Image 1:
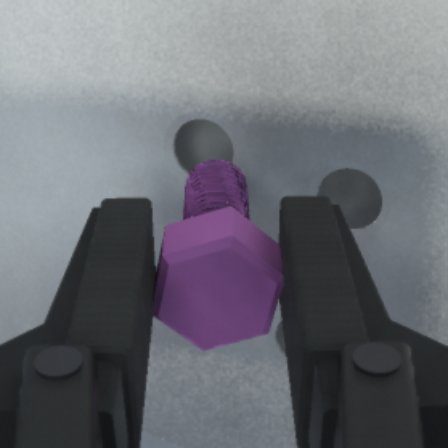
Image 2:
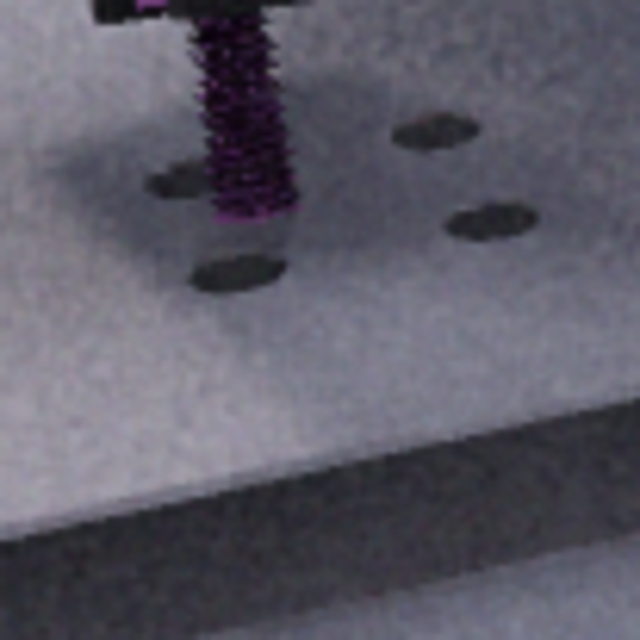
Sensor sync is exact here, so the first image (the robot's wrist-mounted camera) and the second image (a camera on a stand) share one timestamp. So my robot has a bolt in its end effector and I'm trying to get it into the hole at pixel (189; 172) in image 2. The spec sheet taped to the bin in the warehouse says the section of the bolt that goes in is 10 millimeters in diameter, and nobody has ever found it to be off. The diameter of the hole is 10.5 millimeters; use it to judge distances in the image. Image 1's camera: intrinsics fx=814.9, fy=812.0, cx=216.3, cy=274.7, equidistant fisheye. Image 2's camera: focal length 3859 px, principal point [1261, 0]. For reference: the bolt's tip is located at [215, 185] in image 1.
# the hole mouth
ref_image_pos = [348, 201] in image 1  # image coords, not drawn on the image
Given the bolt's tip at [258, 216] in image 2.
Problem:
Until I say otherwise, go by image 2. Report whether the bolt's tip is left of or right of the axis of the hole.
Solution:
Right
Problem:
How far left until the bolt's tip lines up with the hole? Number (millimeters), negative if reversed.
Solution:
+6.6
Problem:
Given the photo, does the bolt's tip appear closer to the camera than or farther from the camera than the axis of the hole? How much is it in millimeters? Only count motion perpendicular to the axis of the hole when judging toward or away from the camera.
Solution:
Closer, 20.0 mm
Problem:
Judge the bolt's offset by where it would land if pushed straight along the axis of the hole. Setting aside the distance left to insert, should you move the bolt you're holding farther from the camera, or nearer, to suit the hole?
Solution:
Farther
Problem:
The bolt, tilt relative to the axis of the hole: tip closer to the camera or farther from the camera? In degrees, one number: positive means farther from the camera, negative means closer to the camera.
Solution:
-20
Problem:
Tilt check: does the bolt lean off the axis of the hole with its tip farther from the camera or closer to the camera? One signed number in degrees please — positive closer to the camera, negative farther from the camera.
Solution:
+20
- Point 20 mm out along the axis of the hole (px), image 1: [321, 252]
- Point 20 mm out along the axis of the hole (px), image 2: [167, 8]
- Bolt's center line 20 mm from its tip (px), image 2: [229, 32]
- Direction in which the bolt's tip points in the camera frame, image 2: [0.14, 0.99, 0.07]
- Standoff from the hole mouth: 2.9 mm
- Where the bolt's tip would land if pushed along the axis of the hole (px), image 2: [262, 241]
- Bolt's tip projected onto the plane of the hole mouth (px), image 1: [221, 180]
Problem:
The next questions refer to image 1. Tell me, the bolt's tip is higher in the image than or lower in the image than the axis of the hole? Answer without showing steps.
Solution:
Higher
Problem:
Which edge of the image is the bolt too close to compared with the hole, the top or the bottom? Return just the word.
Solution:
top
